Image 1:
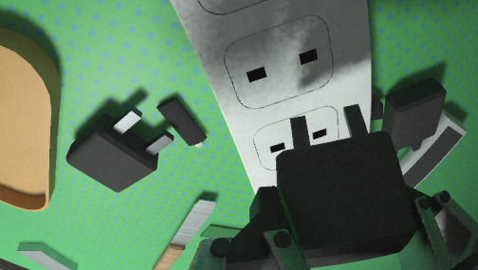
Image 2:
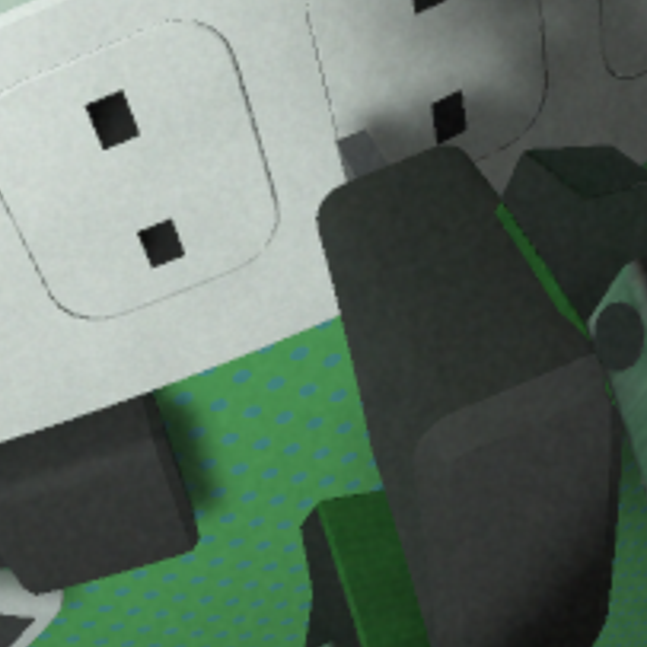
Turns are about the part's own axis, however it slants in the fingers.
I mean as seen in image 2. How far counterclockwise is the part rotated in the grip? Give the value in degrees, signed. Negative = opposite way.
30
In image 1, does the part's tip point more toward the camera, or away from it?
Away
